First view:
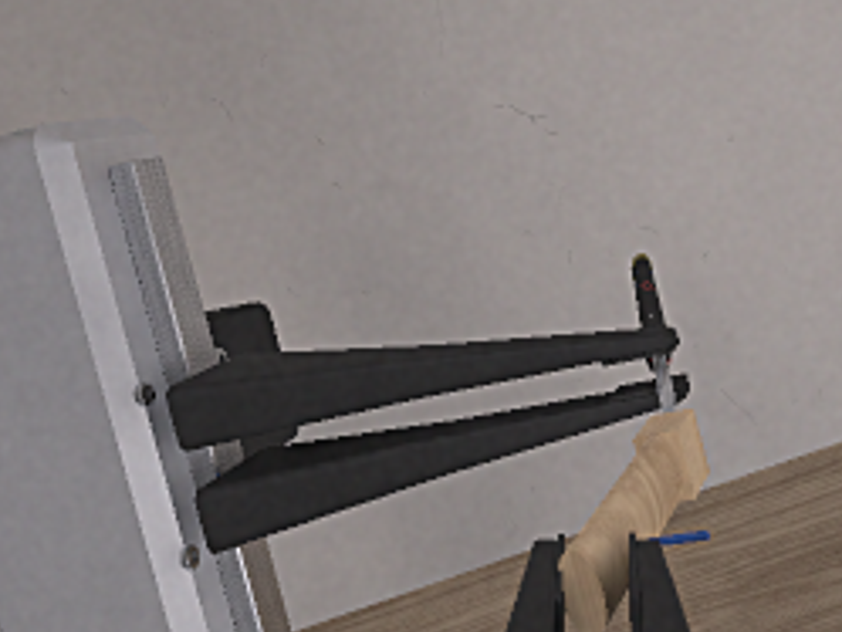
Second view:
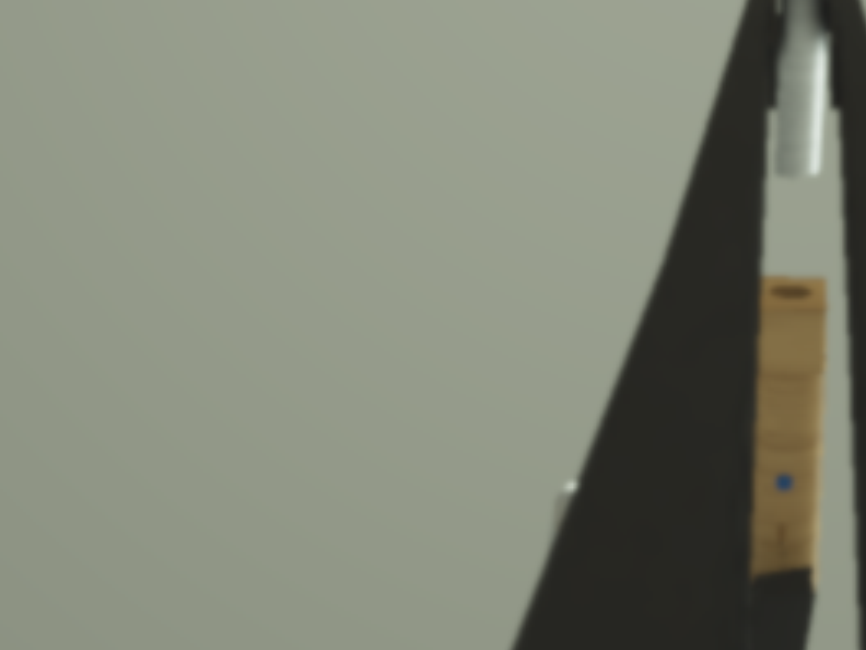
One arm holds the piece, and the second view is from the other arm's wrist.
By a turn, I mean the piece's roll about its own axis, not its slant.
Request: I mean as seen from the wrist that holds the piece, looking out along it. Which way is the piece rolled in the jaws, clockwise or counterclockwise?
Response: counterclockwise
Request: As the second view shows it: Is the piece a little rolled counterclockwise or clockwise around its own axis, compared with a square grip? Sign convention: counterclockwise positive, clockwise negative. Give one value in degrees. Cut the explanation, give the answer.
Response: -14.9
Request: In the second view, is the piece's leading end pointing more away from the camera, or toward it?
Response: toward
